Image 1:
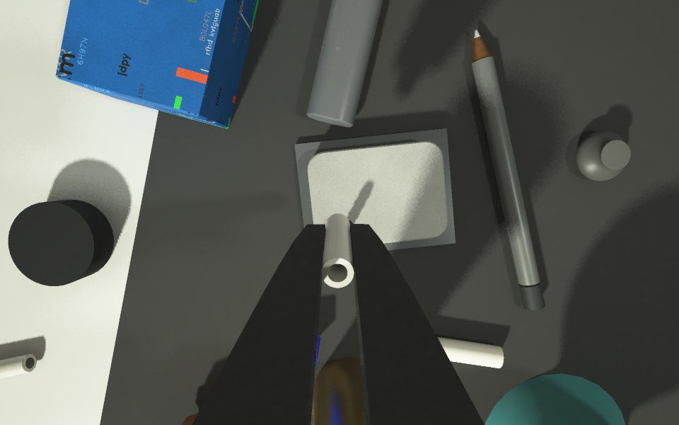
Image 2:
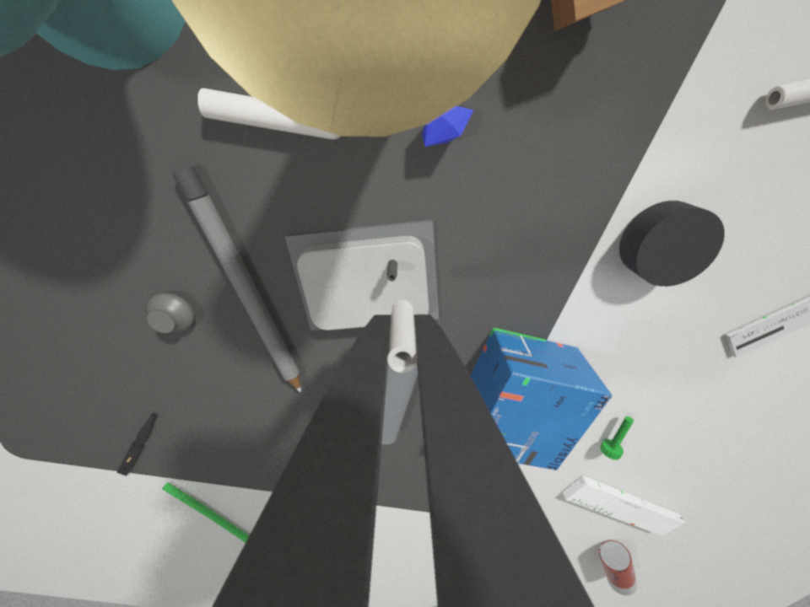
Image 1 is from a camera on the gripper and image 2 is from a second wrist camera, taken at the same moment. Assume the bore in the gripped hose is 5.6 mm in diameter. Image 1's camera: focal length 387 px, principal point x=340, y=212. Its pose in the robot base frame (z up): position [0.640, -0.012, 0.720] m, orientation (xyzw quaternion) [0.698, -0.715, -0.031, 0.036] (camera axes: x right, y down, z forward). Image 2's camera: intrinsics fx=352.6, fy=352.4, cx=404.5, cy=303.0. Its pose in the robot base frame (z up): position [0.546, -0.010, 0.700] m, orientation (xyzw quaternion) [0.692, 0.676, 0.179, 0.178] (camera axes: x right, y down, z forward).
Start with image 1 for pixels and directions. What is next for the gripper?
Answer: Tilt the gripped hose's back end 10° toward the top of the picture, pivoting on its leading end. Move the gripped hose 5 mm right and 5 mm toward the bottom of the picture. Then guide it straight on.
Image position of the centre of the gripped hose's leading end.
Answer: x=337, y=224
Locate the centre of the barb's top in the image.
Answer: x=348, y=230
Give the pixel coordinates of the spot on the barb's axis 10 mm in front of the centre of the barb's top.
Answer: x=349, y=233
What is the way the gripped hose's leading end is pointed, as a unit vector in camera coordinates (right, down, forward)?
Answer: [0.00, -0.27, 0.96]
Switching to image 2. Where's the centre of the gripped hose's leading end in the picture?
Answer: x=402, y=309
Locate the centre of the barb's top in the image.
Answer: x=391, y=277
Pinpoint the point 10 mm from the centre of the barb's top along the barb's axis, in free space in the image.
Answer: x=391, y=287
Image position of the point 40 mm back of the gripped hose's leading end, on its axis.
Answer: x=402, y=352
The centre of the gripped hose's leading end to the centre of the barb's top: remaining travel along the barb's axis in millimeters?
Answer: 21 mm
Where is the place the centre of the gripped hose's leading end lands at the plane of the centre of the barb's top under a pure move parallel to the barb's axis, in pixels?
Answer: x=402, y=287
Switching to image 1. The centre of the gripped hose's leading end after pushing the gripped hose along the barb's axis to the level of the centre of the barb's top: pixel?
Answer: x=337, y=218
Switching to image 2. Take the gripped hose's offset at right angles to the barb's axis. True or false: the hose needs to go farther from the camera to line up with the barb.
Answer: False
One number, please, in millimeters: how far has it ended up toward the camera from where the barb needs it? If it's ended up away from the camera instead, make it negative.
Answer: -5 mm
